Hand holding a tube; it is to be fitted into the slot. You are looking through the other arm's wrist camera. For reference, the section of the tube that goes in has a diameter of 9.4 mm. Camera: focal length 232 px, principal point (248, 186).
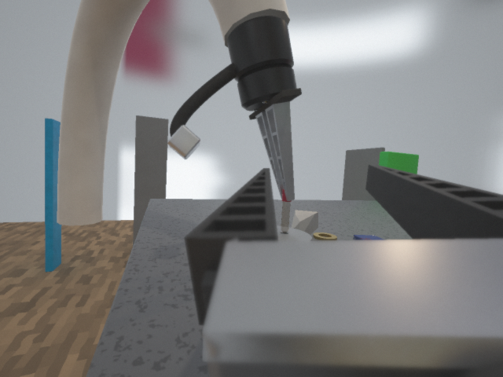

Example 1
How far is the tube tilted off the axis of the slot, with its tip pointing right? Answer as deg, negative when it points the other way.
0.0
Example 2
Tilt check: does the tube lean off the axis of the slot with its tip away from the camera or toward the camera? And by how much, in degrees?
Unclear from this view: somewhere between 11.0° toward and 18.0° away. A closer look or another angle would help.
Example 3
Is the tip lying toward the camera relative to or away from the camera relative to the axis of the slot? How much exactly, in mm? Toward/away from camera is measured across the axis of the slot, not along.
Hard to tell from this view: somewhere between 3 mm toward and 17 mm away. A closer look or another angle would help.
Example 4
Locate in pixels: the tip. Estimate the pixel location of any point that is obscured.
(284, 232)
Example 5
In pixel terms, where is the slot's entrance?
(284, 232)
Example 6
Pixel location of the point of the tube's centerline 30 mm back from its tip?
(286, 208)
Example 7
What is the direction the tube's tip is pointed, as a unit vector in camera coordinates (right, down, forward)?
[-0.06, 1.00, 0.07]
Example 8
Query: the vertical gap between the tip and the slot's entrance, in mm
0 mm
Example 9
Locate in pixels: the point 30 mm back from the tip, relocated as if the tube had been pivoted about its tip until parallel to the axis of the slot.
(286, 208)
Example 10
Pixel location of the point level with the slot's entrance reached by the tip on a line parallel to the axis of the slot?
(284, 232)
